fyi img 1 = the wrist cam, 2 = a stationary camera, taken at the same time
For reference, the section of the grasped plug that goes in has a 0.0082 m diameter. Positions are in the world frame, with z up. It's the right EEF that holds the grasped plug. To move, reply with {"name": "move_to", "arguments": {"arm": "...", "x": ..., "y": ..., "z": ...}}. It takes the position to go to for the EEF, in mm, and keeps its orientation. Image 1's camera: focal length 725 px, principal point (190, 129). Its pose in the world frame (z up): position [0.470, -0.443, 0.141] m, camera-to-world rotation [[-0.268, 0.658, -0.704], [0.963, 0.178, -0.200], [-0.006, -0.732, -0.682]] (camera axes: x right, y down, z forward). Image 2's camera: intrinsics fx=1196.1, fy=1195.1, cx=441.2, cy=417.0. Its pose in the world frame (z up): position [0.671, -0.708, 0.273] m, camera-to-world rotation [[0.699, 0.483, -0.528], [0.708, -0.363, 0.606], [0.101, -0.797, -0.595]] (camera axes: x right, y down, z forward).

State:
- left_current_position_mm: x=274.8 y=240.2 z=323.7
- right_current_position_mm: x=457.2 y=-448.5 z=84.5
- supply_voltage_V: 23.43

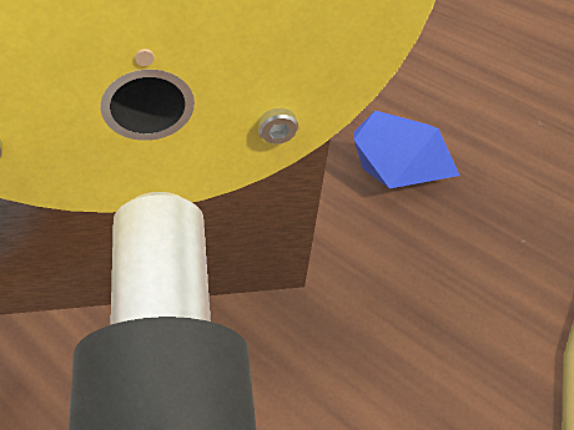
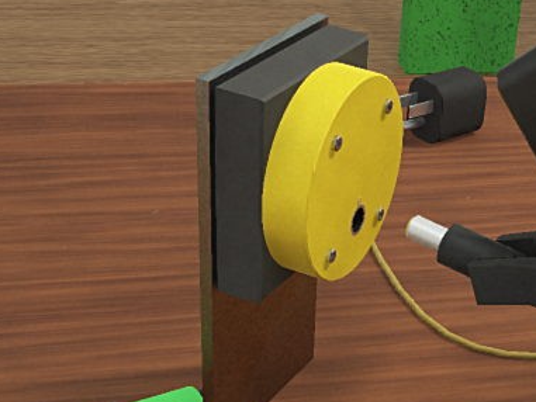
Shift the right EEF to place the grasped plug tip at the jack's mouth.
{"name": "move_to", "arguments": {"arm": "right", "x": 439.7, "y": -455.4, "z": 80.9}}

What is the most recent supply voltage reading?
23.43 V
